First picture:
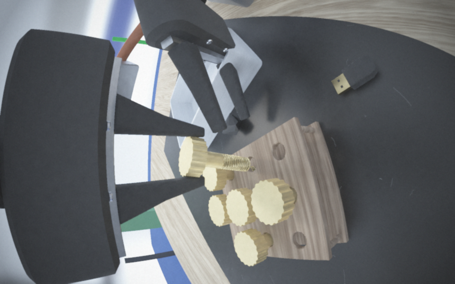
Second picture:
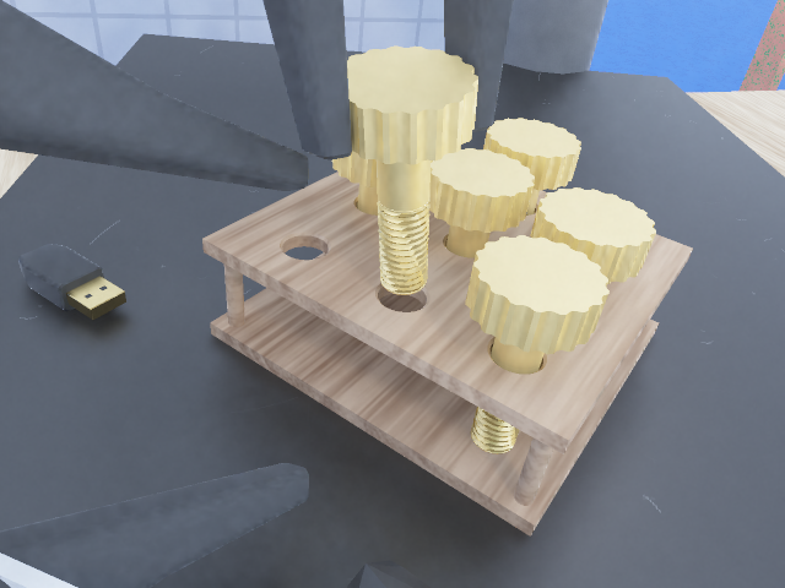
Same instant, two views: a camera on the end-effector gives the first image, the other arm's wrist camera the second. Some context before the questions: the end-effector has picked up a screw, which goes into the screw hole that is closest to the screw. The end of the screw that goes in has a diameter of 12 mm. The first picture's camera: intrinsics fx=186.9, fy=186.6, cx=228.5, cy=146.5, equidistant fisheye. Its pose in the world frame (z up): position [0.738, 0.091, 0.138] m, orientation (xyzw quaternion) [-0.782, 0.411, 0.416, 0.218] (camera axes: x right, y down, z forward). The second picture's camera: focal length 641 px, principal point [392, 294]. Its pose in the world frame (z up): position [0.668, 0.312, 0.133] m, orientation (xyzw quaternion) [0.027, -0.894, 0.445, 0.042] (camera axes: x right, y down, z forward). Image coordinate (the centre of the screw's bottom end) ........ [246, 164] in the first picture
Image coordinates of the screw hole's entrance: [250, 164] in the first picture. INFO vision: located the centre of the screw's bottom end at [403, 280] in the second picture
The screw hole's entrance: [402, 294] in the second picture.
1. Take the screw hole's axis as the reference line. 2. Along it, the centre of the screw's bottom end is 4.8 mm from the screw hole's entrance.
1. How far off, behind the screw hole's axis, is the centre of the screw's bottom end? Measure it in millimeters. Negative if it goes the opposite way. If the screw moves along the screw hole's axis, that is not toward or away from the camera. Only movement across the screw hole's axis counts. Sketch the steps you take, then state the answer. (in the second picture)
The second picture: tip at [403, 280], screw hole at [402, 294]
The first picture: tip at [246, 164], screw hole at [250, 164]
Let g be the gap along the axis, d the offset away from the second picture's camera, and s the offset to the right in the second picture
s ≈ -0.2 mm
In the second picture it looks 3.7 mm out along the axis: 0.8 g + 0.6 d = 3.7
In the first picture it looks 3.6 mm out along the axis: 0.76 g - 0.45 d + 0.47 s = 3.6
Solving: g = 4.8 mm, d = -0.2 mm
So: -0.2
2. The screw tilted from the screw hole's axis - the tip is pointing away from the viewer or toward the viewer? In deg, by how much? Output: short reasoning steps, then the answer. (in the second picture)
If it were straight, the screw would be seen about 54° from end-on
It's seen about 47° from end-on
Its back end leans 54 - 47 = 7° toward the viewer, so its tip points away from the viewer
So: away, 7°
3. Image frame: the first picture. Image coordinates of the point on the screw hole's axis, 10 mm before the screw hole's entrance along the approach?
[241, 165]
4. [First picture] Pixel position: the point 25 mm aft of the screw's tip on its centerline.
[220, 161]
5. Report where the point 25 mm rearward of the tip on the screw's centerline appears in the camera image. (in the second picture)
[403, 198]
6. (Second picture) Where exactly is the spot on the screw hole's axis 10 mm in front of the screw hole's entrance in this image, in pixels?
[407, 262]
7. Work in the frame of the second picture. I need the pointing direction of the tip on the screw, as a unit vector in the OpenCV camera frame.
[0.01, 0.72, 0.70]
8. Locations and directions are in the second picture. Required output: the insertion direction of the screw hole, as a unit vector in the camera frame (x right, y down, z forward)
[-0.10, 0.79, 0.60]
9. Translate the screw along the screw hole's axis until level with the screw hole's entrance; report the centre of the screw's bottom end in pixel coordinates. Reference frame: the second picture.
[401, 295]
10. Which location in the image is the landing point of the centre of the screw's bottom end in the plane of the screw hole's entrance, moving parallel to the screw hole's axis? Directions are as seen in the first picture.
[250, 164]
